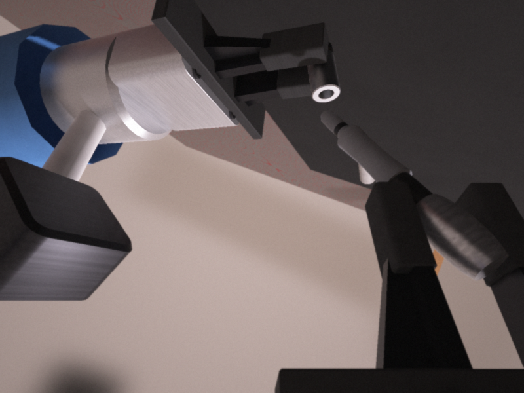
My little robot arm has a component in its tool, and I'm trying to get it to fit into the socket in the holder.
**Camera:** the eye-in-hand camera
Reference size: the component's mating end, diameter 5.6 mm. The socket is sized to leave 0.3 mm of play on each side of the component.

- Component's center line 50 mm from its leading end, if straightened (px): (346, 242)
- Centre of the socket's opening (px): (326, 94)
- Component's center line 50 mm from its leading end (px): (415, 197)
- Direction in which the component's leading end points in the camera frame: [-0.40, -0.64, 0.66]
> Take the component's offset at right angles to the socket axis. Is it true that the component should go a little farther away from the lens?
Yes
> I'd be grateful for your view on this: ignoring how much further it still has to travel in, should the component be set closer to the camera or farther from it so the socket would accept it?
farther
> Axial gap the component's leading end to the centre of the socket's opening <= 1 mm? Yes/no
No
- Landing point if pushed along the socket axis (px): (321, 91)
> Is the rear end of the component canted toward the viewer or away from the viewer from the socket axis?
Toward
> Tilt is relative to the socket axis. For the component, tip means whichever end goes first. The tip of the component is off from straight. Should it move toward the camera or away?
toward
